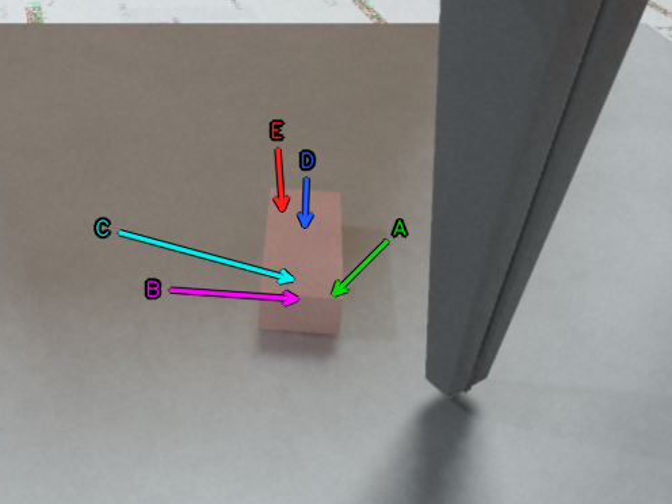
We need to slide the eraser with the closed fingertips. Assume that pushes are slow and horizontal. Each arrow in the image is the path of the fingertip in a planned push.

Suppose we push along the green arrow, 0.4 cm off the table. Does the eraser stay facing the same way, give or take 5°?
No.
